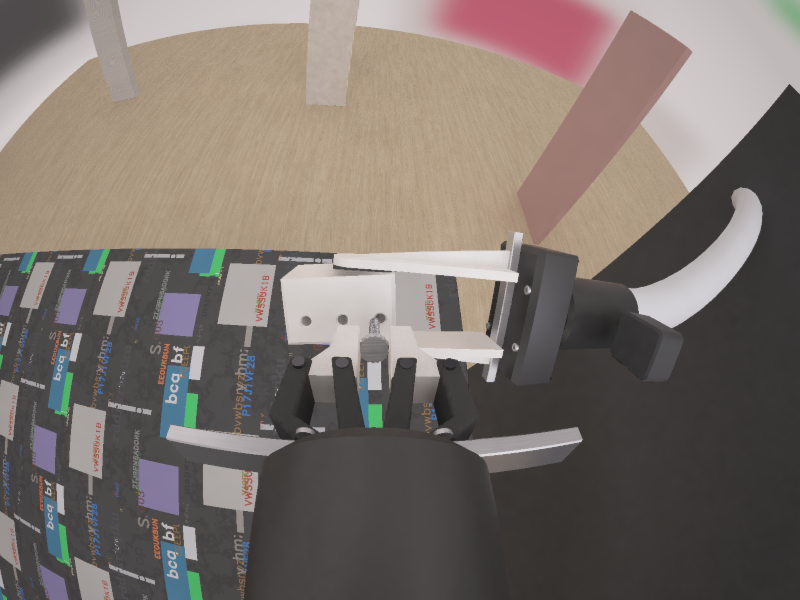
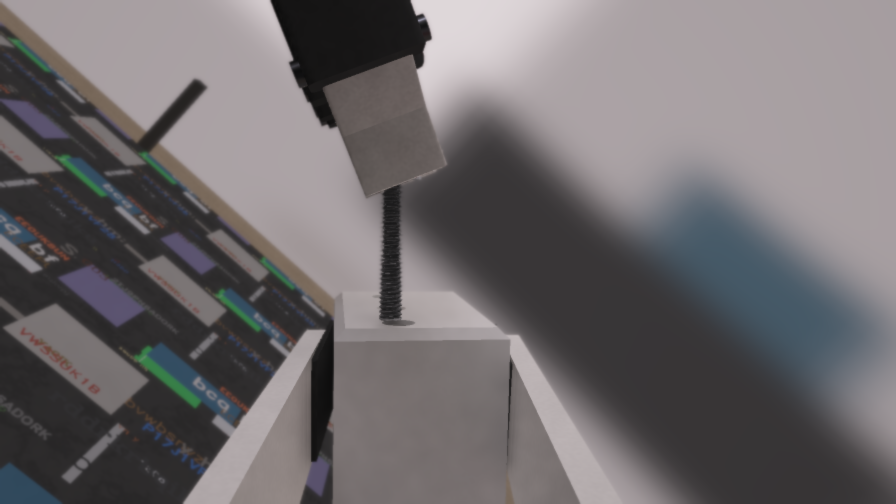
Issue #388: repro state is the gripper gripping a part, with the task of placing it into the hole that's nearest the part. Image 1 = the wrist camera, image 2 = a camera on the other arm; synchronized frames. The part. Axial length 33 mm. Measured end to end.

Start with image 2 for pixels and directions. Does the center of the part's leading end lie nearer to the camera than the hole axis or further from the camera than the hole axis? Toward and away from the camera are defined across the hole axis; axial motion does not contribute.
further
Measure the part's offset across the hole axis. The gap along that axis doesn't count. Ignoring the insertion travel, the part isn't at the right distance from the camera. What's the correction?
Bring it closer to the camera.
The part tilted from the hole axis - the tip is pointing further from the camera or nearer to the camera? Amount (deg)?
nearer, 1°
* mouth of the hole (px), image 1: [380, 319]
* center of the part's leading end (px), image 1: [374, 322]
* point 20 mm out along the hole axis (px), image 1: [381, 334]
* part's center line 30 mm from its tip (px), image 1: [374, 347]
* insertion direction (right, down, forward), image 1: [-0.09, -0.29, 0.95]
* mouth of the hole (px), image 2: [398, 322]
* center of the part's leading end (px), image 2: [390, 319]
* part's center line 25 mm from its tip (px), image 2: [391, 198]
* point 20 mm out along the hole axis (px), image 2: [400, 224]
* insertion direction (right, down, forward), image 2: [-0.02, 1.00, 0.08]
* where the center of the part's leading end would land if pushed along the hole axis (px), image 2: [390, 320]
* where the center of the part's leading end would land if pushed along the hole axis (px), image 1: [374, 321]
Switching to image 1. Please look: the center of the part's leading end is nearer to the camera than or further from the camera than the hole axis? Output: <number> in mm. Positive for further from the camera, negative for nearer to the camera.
1
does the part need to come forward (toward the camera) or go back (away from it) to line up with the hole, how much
forward, 1 mm
